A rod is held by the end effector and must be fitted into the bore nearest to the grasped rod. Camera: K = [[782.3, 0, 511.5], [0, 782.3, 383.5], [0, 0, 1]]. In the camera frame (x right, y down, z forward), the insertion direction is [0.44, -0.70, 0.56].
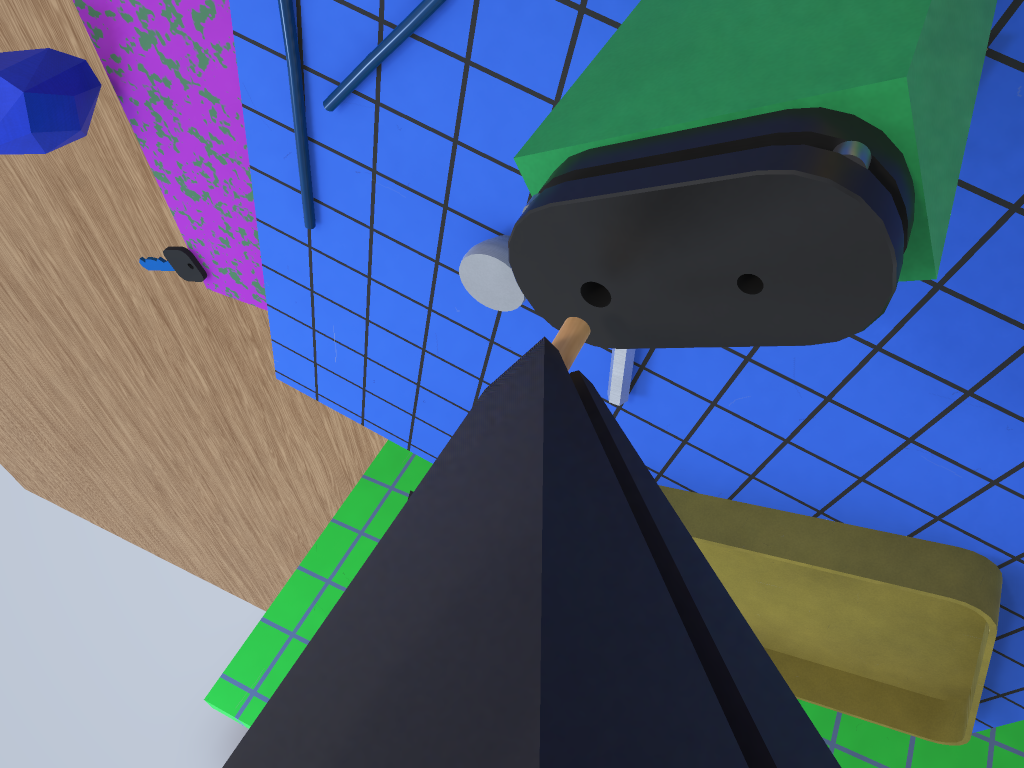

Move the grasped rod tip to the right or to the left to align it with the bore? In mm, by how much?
Left, 0.2 mm

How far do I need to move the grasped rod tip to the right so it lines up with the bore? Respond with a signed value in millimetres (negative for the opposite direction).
-0.2

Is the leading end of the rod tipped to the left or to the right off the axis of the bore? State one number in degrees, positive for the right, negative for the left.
0.0
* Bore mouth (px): (595, 294)
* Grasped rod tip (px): (577, 327)
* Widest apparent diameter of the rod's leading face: 28 px
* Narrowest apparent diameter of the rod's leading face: 18 px
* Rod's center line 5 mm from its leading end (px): (565, 348)
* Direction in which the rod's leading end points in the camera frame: [0.44, -0.70, 0.56]
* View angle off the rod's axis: 49.9°
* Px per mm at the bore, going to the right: 6.0
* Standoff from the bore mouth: 8.0 mm
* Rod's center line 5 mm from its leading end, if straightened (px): (565, 348)
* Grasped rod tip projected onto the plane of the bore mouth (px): (596, 295)
